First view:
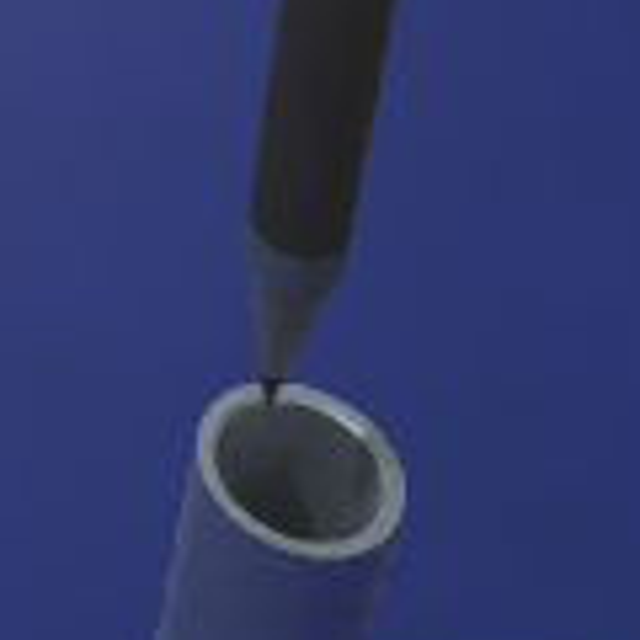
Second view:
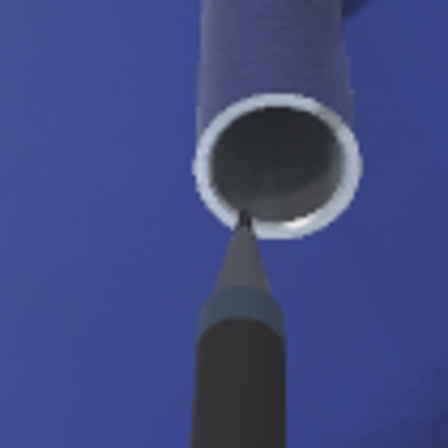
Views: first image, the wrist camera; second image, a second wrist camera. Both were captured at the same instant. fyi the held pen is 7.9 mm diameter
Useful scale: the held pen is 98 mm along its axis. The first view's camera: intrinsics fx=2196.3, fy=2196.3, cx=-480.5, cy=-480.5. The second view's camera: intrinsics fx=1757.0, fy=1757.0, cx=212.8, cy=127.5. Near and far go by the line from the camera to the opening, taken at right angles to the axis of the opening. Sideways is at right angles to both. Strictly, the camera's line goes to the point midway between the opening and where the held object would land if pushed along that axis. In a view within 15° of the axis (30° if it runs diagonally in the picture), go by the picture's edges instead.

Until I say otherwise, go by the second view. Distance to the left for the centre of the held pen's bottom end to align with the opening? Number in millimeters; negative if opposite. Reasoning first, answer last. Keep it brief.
Leading end at (244, 211), opening at (277, 167)
Gap along the axis ≈ 7.2 mm
Pushed straight in, it lands at (244, 176)
Its miss has a component of 33.4 px to the left
Scale that way ≈ 9.66 px/mm
Offset = 33.4 / 9.66 = 3.5 mm
So: -3.5
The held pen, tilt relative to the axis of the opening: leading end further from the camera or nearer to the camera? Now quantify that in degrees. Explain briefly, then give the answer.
If it were straight, the held pen would be seen about 30° from end-on
It's seen about 33° from end-on
Its back end leans 33 - 30 = 3° further from the camera, so its leading end points nearer to the camera
So: nearer, 3°
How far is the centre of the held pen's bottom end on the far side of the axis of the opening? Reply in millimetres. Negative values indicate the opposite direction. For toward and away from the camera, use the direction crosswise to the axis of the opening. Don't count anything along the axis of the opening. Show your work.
The second view: leading end at (244, 211), opening at (277, 167)
The first view: leading end at (268, 401), opening at (299, 466)
Let g be the gap along the axis, d the offset away from the second view's camera, and s the offset to the right in the second view
s ≈ -3.5 mm
In the second view it looks 4.2 mm out along the axis: 0.47 g + 0.88 d + 0.02 s = 4.2
In the first view it looks 4.1 mm out along the axis: 0.62 g - 0.77 d - 0.11 s = 4.1
Solving: g = 7.2 mm, d = 1.0 mm
So: 1.0
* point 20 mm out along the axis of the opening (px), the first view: (337, 310)
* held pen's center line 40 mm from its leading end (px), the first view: (325, 70)
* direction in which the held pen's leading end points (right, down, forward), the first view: [0.08, 0.84, 0.54]
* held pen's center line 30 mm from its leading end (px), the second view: (239, 401)
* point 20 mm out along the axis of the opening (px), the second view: (281, 269)
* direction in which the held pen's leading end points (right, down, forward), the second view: [0.03, -0.50, 0.87]
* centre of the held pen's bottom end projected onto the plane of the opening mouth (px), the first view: (256, 455)
